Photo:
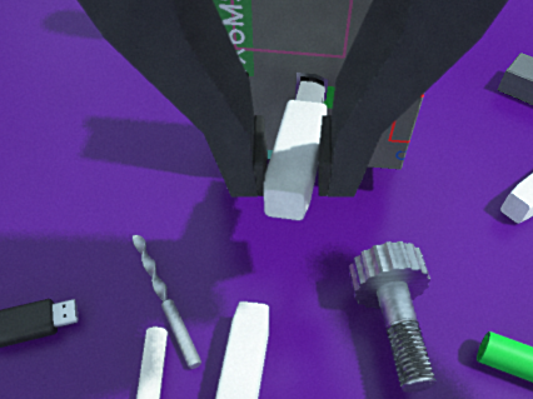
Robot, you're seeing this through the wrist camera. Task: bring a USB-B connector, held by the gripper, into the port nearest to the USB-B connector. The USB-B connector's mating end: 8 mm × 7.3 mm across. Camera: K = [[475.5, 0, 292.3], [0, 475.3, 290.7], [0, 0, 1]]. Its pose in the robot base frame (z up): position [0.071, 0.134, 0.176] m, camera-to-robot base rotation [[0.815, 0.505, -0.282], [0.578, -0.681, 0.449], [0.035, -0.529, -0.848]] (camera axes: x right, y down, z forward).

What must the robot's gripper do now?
Swing the USB-B connector's tail end 5° to the right and 3° further from the camera, pivoting on its tip. Shift the USB-B connector 1 mm further from the camera. Then slide it straight in.
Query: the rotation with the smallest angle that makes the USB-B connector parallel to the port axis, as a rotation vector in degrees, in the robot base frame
[3, 2, 5]
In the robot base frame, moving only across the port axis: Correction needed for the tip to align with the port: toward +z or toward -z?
-z
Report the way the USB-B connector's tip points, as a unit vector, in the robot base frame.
[-0.43, 0.90, -0.05]
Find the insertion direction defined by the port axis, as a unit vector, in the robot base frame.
[-0.51, 0.86, 0.00]
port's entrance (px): (311, 89)
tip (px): (312, 93)
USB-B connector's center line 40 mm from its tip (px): (290, 180)
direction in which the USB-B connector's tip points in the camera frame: [0.17, -0.80, 0.57]
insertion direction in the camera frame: [0.08, -0.84, 0.53]
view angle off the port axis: 35°
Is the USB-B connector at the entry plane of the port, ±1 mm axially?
no
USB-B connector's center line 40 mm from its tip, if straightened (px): (303, 188)
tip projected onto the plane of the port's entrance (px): (313, 85)
